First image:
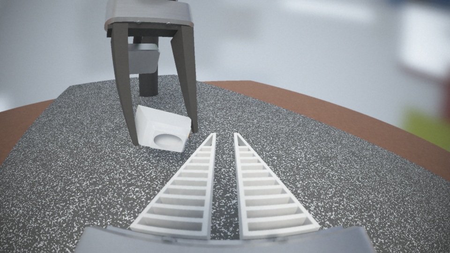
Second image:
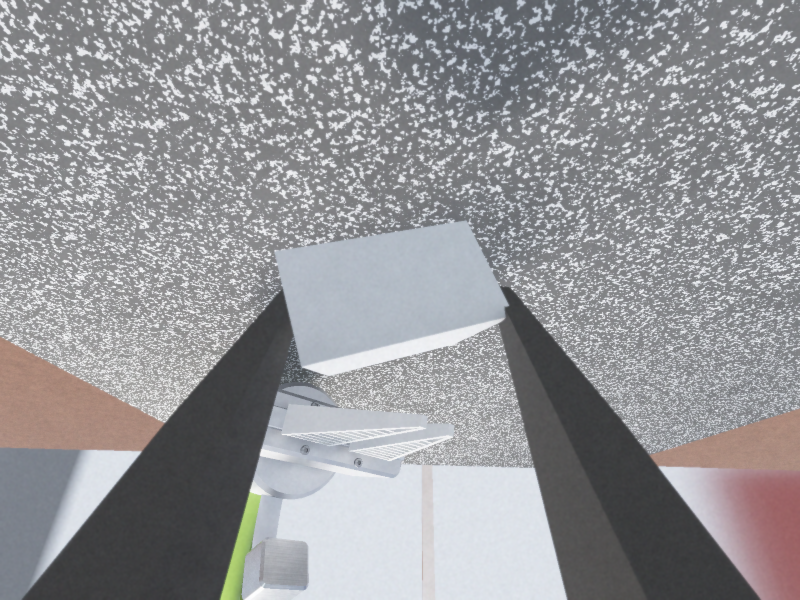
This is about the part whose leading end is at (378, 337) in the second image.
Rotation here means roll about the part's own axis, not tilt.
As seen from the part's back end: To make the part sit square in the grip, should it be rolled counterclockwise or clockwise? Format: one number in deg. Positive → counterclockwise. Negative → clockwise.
-19

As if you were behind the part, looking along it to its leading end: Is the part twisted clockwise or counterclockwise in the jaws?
Counterclockwise

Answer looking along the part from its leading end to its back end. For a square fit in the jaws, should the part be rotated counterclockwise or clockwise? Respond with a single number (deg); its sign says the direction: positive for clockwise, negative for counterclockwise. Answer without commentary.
-19

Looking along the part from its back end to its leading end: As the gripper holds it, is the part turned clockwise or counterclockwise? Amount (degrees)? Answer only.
Counterclockwise, 19 degrees
